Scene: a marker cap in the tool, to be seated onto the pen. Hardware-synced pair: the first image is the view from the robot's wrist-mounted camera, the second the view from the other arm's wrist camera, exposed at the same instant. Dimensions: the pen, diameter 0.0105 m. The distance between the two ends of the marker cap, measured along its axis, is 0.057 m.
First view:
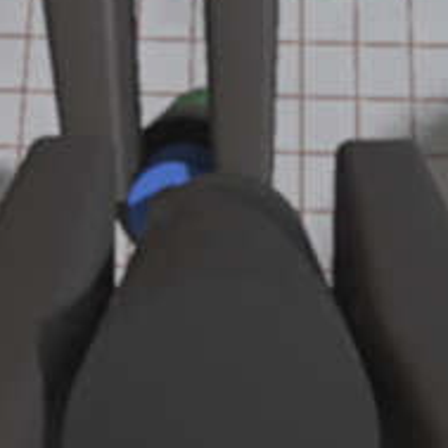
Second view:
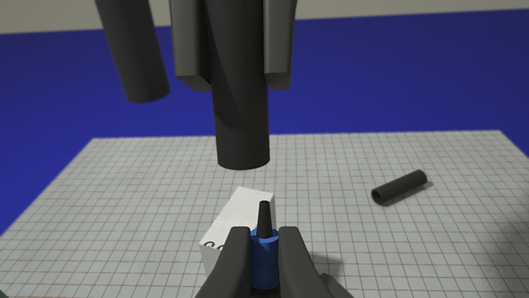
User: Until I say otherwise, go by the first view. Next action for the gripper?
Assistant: Swing the marker cap's rear end 2° to the left, pivoting on its leading end. Shift the marker cap 6 mm to the left and 1 mm toward the top of the picture. Then push it straight on.
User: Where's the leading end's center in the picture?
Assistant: (224, 262)
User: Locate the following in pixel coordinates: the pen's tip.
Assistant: (165, 225)
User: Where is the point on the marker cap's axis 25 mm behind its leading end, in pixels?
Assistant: (223, 316)
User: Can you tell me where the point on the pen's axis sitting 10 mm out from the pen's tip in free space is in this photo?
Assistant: (156, 241)
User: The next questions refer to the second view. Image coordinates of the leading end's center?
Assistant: (244, 161)
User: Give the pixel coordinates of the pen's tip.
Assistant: (264, 202)
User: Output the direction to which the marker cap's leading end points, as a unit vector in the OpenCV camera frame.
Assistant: [0.04, 0.95, 0.31]
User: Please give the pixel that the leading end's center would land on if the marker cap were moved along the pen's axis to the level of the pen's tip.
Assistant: (244, 200)
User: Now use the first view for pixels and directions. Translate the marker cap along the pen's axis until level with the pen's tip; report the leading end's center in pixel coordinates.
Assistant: (229, 240)
